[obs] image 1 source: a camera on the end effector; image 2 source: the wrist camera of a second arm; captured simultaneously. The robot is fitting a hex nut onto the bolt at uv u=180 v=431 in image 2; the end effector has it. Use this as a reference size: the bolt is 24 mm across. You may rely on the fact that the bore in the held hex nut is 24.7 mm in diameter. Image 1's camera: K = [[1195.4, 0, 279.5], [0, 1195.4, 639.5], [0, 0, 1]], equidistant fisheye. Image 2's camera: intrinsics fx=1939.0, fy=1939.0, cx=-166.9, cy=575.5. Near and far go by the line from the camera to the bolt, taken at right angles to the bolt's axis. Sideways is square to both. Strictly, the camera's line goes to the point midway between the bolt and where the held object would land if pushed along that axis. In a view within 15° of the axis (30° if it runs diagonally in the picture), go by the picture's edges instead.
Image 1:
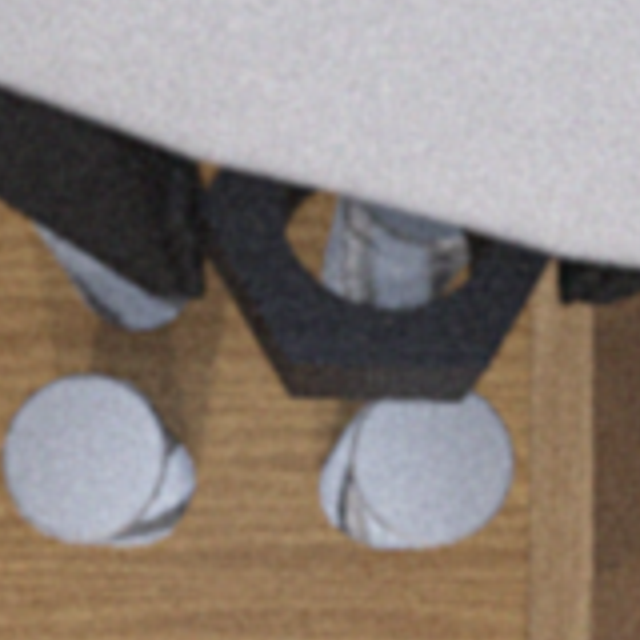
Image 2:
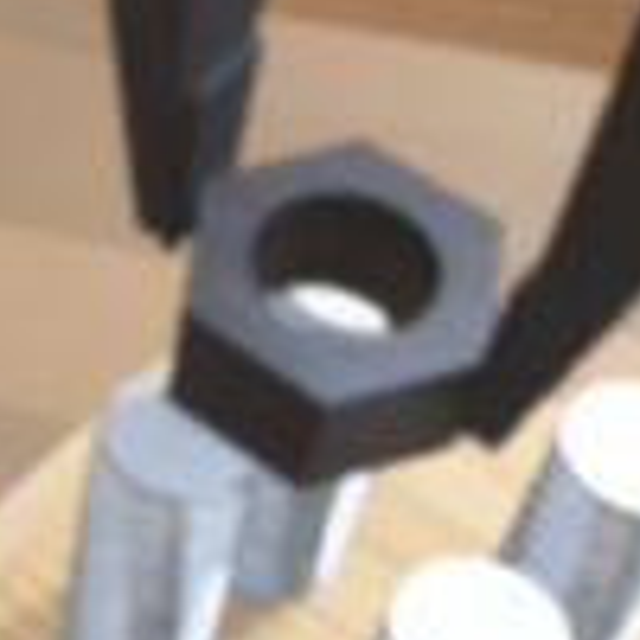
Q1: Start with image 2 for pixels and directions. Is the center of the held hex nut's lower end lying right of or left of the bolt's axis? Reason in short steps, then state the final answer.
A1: Lower end at (314, 361), bolt at (180, 431)
Gap along the axis ≈ 8.2 mm
Pushed straight on, it lands at (302, 400)
Its miss has a component of 108.7 px right
Scale that way ≈ 7.34 px/mm
Offset = 108.7 / 7.34 = 14.8 mm
Final answer: Right
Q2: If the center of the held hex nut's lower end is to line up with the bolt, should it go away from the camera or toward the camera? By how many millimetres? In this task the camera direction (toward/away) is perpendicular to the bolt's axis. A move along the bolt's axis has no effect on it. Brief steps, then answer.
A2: Image 2: lower end at (314, 361), bolt at (180, 431)
Image 1: lower end at (376, 260), bolt at (433, 168)
Let g be the gap along the axis, d the offset away from image 2's camera, and s the offset to the right in image 2
s ≈ 14.8 mm
In image 2 it looks 13.2 mm out along the axis: 0.65 g + 0.76 d - 0.03 s = 13.2
In image 1 it looks -14.4 mm out along the axis: 0.35 g - 0.62 d - 0.7 s = -14.4
Solving: g = 8.1 mm, d = 11.1 mm
Final answer: Toward, 11.1 mm
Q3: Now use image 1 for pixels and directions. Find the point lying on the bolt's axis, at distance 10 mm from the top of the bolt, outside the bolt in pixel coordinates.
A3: (444, 145)
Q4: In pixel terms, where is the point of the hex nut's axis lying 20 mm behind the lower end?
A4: (389, 207)
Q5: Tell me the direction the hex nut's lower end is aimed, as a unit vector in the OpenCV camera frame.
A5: [0.00, 0.00, 1.00]
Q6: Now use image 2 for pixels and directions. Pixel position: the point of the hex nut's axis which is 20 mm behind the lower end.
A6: (344, 265)
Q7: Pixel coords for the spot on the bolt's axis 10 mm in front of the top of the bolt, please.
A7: (192, 383)
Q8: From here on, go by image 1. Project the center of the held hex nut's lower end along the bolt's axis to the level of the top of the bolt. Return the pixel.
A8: (369, 274)
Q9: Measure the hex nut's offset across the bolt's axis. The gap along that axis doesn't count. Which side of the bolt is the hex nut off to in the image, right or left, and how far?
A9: Left, 1.9 mm
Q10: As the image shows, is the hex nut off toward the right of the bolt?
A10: No
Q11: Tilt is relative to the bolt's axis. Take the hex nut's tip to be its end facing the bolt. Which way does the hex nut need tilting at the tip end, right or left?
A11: Left
